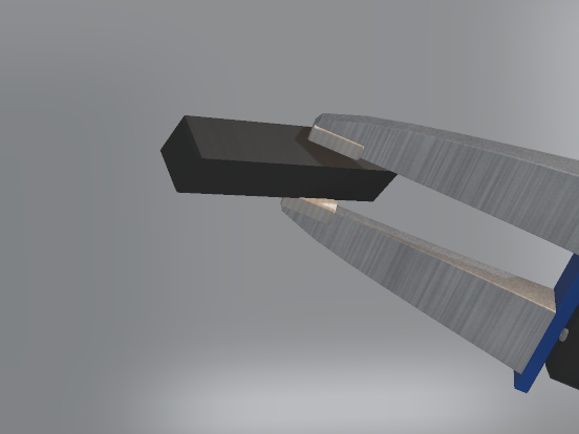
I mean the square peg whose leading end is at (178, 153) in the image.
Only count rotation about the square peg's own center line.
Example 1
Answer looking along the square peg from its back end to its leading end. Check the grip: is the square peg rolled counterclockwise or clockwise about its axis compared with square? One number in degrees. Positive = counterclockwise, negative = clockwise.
+19

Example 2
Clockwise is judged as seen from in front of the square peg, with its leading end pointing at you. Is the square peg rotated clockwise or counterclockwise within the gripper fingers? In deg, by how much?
19° clockwise

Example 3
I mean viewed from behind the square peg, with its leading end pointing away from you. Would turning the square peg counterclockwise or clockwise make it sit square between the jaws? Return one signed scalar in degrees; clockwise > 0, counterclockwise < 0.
+19

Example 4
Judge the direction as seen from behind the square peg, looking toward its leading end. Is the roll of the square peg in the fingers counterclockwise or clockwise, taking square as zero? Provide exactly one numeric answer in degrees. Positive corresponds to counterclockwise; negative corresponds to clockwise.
+19
